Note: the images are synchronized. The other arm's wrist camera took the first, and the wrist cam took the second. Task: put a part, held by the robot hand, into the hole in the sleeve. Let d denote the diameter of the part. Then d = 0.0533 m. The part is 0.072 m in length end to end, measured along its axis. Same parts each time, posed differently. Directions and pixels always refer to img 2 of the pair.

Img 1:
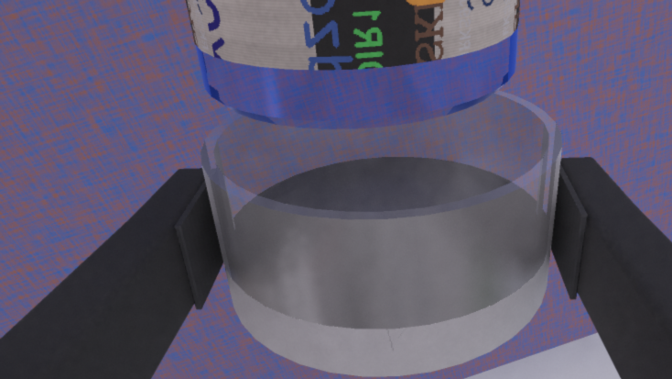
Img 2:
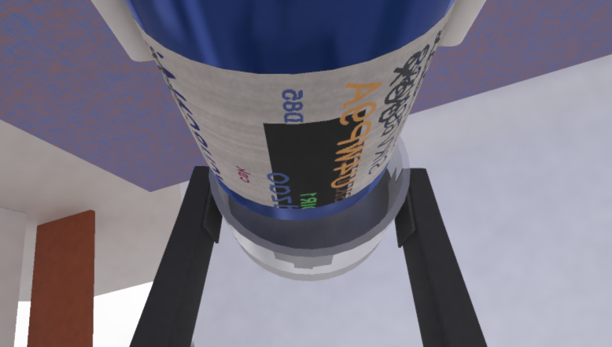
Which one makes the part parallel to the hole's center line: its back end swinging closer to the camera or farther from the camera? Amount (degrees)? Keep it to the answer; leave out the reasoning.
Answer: 0°

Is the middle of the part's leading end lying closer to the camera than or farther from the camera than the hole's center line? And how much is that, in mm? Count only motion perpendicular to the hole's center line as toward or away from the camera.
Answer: closer, 0.2 mm

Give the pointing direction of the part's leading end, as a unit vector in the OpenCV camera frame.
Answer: [0.05, 0.47, 0.88]

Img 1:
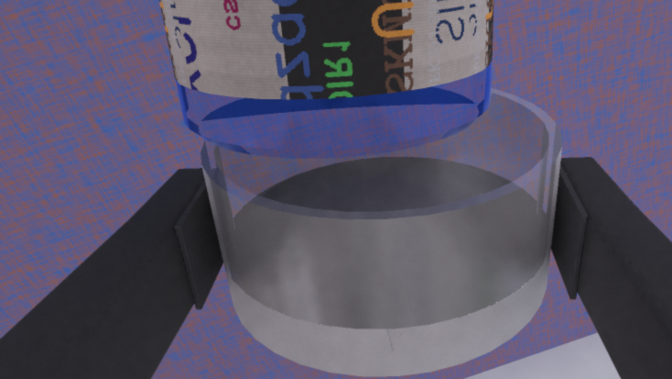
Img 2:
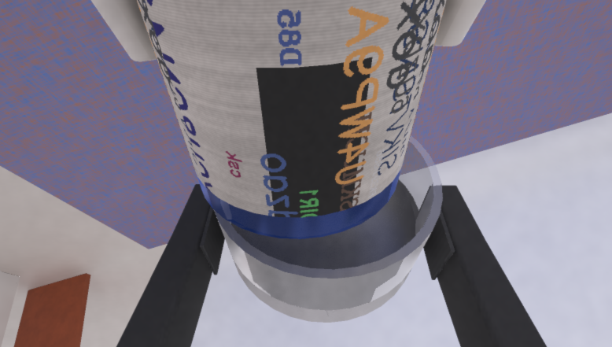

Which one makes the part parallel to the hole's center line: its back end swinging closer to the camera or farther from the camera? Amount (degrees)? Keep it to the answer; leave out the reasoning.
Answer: closer, 5°

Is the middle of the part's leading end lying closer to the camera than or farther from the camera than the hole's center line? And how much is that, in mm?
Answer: closer, 1.5 mm

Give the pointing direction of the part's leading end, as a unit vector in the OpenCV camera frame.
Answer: [0.04, 0.71, 0.70]

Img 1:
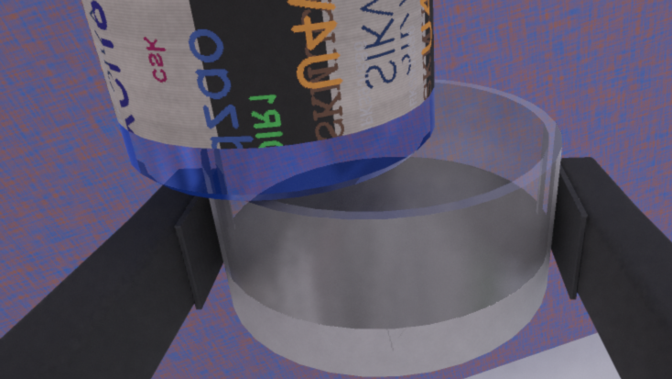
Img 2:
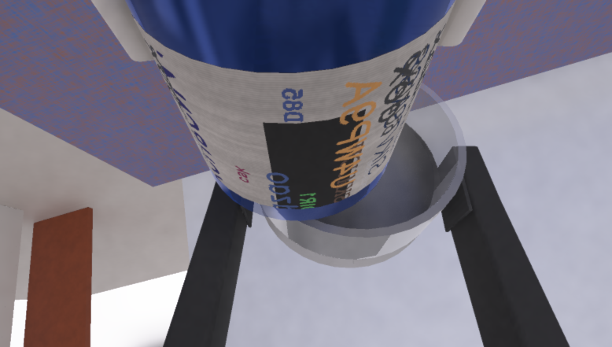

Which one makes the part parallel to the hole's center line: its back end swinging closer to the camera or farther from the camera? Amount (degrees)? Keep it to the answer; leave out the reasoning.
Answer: 0°

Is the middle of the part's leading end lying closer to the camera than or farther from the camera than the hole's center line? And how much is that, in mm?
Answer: closer, 4.7 mm

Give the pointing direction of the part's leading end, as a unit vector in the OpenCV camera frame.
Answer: [0.04, 0.48, 0.88]

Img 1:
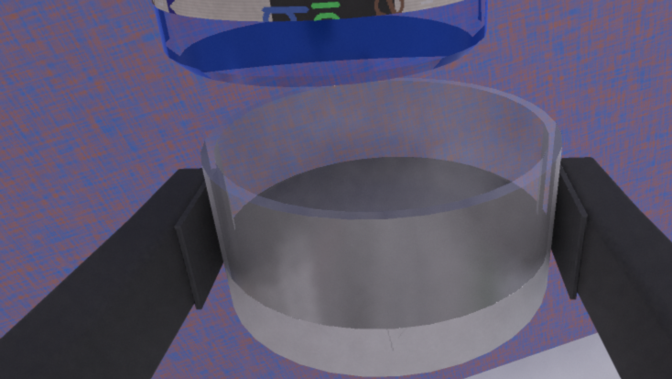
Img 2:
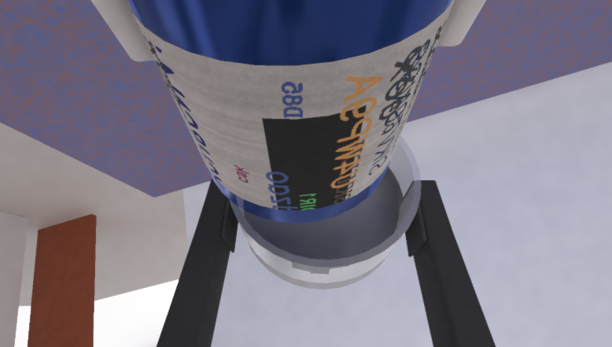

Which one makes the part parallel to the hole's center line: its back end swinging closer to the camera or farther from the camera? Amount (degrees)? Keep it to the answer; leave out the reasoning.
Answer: closer, 1°

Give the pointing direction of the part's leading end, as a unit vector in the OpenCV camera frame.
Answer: [0.04, 0.50, 0.86]

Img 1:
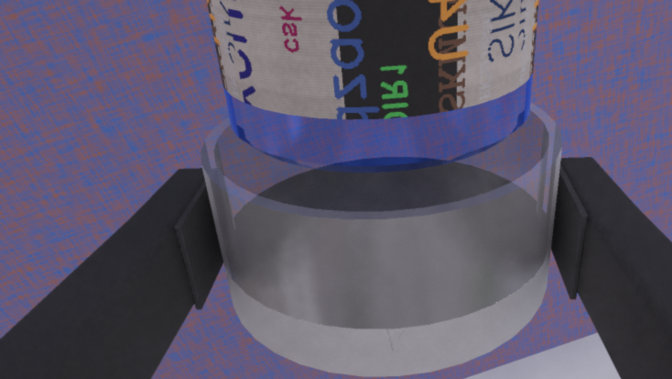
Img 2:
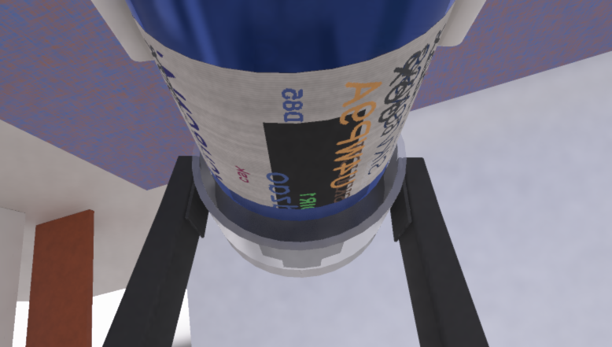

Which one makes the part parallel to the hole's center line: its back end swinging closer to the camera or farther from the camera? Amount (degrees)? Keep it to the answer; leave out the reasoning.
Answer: 0°

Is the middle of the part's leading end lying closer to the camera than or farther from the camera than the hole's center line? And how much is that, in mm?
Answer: 0.0 mm

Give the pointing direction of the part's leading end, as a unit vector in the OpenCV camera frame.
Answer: [0.04, 0.48, 0.88]
